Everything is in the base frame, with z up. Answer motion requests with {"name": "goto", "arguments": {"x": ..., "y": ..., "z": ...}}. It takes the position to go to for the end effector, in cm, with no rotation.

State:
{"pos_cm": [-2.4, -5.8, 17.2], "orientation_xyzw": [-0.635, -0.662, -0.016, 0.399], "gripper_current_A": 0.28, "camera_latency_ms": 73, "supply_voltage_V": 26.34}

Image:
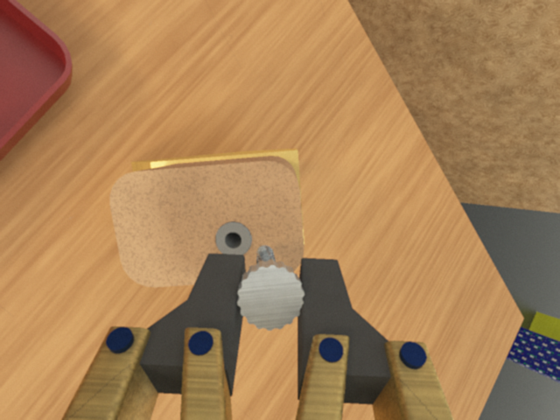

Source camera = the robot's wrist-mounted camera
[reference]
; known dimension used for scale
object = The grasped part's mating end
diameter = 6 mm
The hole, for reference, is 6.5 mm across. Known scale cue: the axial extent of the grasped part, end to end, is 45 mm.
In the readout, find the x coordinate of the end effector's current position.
-2.4 cm
